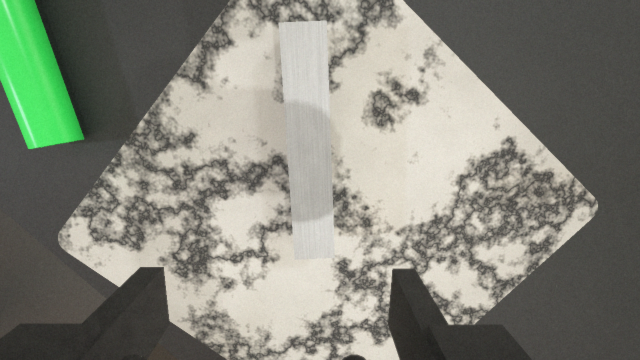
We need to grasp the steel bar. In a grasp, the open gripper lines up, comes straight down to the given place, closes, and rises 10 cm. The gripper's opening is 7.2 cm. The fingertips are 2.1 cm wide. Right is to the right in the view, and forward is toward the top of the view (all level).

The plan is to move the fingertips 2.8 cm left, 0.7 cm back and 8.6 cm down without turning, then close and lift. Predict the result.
A finger hits the steel bar on the way in.

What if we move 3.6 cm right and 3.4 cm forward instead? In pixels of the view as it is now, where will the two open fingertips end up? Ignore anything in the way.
(277, 193) and (514, 196)

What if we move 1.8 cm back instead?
(173, 343) and (387, 343)

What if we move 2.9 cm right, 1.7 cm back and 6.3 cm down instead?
(278, 252) and (414, 253)

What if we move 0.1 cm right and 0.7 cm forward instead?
(169, 276) and (394, 278)

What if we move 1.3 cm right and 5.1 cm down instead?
(241, 232) and (392, 234)

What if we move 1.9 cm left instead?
(107, 296) and (331, 297)
